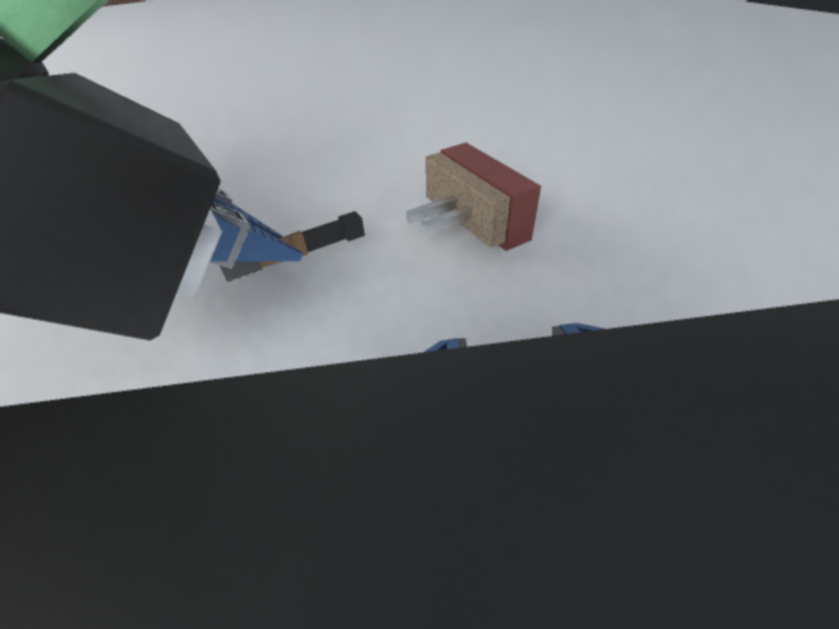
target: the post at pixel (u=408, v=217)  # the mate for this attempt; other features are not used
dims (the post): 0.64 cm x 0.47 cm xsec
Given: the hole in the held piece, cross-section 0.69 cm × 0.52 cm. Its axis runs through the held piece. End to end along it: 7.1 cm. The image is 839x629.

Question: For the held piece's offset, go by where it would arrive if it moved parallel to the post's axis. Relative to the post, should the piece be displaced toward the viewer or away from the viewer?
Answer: Toward the viewer

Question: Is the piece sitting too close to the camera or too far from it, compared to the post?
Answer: Too far

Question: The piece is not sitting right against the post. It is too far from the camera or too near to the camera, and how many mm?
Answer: Too far from the camera, by 5.4 mm.

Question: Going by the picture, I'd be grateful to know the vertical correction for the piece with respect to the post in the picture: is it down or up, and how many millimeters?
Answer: Down, 5.5 mm

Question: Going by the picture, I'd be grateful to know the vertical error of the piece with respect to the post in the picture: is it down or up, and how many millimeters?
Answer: Up, 5.5 mm

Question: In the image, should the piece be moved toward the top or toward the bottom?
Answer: Bottom
